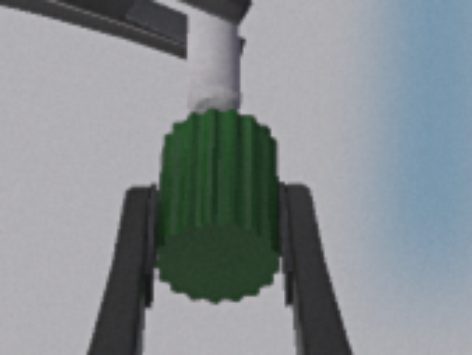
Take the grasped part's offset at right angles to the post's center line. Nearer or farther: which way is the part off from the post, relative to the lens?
Nearer
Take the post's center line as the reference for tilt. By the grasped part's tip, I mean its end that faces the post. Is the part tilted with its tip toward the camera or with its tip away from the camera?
It's tilted 5° with its tip away from the camera.
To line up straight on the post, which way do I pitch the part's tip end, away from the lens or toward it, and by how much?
Toward the lens, 5°
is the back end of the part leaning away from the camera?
no
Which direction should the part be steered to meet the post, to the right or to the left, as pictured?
It should be steered to the left.
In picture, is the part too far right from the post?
Yes
